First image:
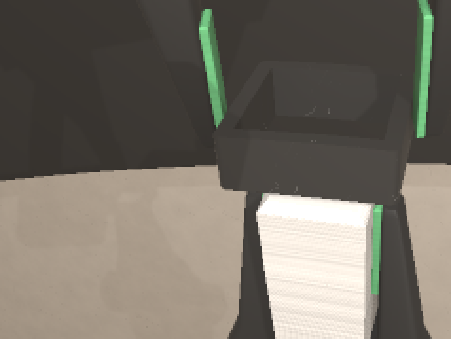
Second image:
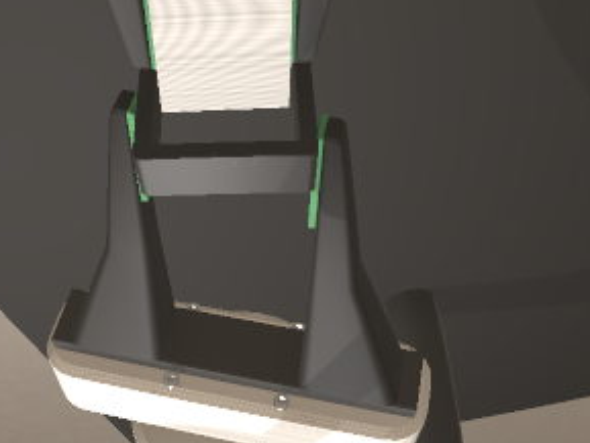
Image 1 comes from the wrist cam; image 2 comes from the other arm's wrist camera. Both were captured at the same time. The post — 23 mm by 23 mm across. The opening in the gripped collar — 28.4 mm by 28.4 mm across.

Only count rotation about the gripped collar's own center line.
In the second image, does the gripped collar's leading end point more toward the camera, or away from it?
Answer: toward
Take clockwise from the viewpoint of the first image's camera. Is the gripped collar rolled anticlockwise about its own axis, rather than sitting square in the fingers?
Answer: no
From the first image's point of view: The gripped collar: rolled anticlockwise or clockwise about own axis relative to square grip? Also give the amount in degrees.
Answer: clockwise, 13 deg
